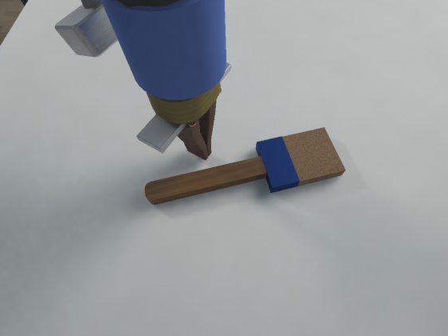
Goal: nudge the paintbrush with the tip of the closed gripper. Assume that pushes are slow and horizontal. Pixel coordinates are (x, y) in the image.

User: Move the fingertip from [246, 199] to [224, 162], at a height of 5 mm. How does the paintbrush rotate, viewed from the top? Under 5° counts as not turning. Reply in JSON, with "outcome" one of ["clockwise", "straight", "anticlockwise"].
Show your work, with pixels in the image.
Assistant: In the image, it goes mostly up.
The center of mass is at [263, 167].
The push's line passes left of the center of mass.
Pushing up, left of the center of mass, turns it clockwise.
Answer: {"outcome": "clockwise"}
